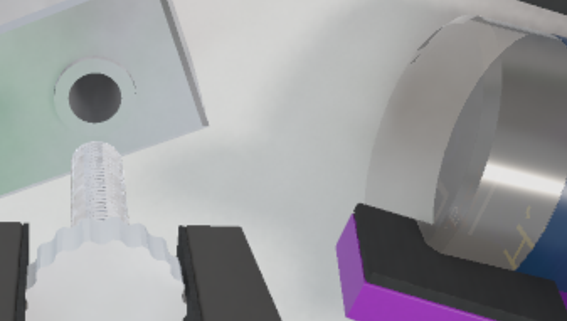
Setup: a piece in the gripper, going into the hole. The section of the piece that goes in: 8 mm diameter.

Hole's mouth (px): (95,98)
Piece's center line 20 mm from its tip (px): (99,222)
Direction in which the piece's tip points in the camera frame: [0.01, -0.51, 0.86]
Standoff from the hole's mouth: 0.0269 m
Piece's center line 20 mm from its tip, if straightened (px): (99,228)
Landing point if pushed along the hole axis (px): (93,96)
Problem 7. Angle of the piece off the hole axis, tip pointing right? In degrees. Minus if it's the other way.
0
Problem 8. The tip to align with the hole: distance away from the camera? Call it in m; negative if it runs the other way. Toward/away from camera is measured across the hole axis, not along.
0.0003
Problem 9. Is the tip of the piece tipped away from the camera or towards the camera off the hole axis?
Away
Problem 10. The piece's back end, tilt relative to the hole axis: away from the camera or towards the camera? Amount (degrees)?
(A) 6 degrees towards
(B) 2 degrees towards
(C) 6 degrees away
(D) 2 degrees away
B
